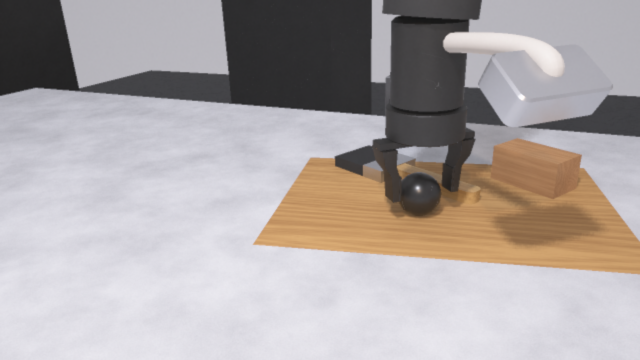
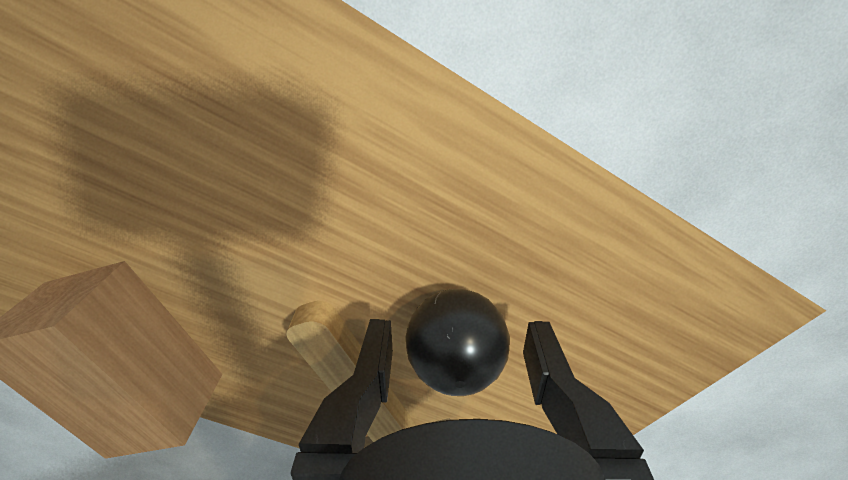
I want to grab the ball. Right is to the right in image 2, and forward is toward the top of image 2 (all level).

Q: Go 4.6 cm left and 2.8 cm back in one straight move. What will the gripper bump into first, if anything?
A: The ball
